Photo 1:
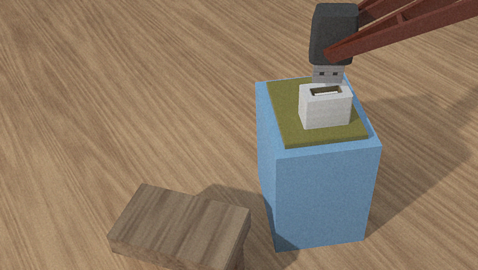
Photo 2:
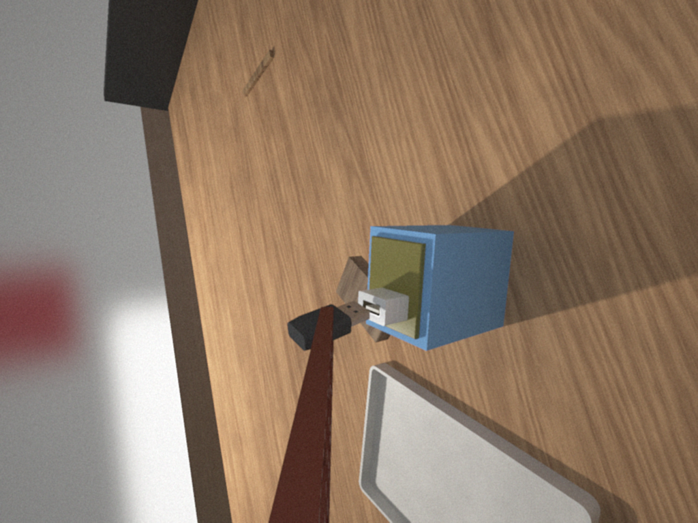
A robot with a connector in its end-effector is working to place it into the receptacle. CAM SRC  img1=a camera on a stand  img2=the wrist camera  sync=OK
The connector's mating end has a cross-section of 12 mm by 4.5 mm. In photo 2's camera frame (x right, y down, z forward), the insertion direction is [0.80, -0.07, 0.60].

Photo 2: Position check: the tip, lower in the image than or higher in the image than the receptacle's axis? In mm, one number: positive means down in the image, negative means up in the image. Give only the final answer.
-0.1
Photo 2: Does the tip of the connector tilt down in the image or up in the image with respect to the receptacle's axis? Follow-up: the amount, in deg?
Up, 10 degrees
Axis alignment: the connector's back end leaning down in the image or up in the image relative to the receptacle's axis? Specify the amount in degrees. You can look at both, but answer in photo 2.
Down, 10 degrees
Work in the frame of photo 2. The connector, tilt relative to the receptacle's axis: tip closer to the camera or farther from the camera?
Closer
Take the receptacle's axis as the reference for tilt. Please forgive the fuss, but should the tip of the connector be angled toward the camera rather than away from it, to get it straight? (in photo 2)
No
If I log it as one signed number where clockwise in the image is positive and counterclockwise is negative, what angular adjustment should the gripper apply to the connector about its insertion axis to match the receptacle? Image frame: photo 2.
-11°
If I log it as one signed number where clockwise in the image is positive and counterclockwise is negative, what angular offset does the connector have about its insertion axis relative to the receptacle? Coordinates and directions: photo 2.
11°
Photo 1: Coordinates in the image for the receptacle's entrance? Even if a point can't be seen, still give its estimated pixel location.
(325, 90)
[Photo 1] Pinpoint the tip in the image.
(326, 79)
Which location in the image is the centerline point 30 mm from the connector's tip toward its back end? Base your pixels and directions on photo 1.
(335, 21)
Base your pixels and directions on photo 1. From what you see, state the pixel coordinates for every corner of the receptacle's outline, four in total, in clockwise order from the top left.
(309, 88), (338, 85), (342, 92), (312, 95)
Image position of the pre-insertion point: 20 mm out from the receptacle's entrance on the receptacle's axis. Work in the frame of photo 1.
(329, 49)
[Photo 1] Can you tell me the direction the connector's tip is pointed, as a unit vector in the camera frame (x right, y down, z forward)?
[0.04, 0.61, 0.79]
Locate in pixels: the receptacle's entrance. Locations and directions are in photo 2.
(371, 307)
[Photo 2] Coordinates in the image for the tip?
(362, 309)
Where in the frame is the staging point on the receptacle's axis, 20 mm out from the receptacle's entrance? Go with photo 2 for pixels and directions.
(336, 314)
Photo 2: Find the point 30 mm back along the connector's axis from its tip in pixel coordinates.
(306, 331)
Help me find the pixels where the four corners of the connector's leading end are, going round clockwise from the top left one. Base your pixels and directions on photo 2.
(354, 300), (370, 310), (370, 319), (354, 308)
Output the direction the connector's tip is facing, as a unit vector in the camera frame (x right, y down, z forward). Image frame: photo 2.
[0.80, -0.25, 0.55]
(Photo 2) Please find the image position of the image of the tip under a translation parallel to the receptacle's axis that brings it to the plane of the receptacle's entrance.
(371, 307)
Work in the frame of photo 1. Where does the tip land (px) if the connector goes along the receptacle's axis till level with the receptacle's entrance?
(325, 90)
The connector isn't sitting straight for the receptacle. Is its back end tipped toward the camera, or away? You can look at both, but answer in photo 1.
Toward
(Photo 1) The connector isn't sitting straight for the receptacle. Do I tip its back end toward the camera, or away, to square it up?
Away
